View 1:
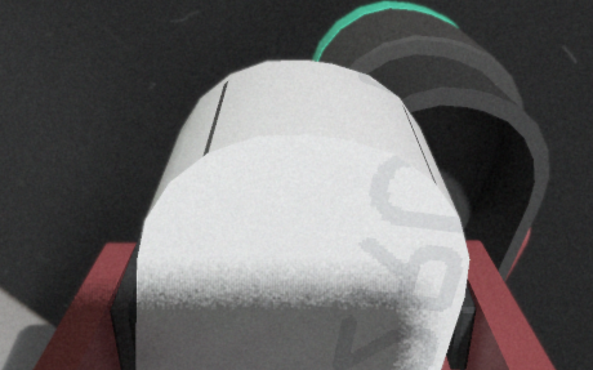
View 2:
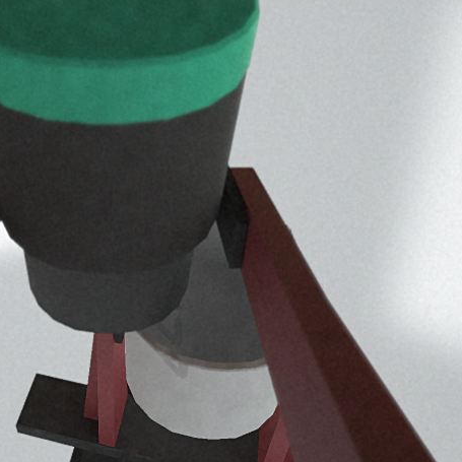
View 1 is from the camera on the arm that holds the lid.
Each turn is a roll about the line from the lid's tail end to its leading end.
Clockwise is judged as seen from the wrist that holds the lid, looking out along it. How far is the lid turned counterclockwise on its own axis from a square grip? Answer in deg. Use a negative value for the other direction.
-8.2

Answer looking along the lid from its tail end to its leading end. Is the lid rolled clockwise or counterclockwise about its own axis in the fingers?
clockwise

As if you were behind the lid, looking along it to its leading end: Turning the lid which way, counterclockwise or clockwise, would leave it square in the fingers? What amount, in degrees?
counterclockwise, 8.2°

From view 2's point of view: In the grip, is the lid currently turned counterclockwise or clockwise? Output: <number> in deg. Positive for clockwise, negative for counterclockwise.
-8.2

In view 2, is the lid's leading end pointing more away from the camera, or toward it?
toward
